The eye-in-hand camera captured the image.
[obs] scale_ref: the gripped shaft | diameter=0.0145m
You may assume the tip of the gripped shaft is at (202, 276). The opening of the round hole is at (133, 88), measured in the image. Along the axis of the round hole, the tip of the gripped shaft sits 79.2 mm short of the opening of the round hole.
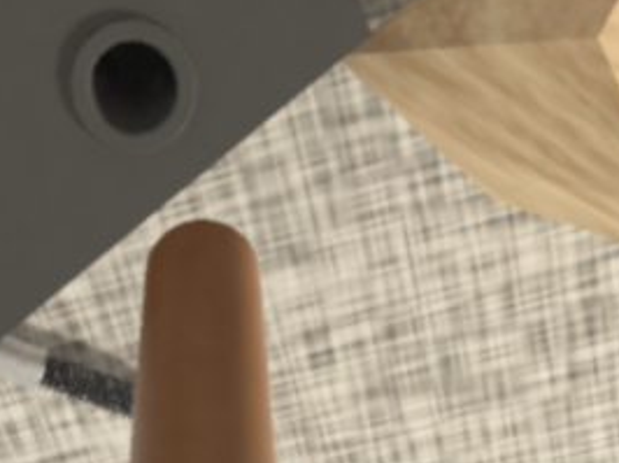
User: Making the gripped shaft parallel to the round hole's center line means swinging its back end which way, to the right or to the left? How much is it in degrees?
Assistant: 0.0 deg

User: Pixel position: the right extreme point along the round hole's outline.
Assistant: (176, 92)

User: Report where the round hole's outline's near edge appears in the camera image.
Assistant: (135, 41)

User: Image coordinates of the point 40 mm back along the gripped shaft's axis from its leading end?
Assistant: (202, 430)

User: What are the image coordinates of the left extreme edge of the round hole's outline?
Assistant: (89, 84)

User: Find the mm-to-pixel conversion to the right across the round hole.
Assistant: 5.9

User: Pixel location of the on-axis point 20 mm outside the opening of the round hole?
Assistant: (128, 124)

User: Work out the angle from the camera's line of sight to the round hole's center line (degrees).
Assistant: 15.2 deg

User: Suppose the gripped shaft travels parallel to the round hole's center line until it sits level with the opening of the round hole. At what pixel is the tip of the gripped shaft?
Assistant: (202, 94)

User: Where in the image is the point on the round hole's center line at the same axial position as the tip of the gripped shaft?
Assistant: (108, 269)
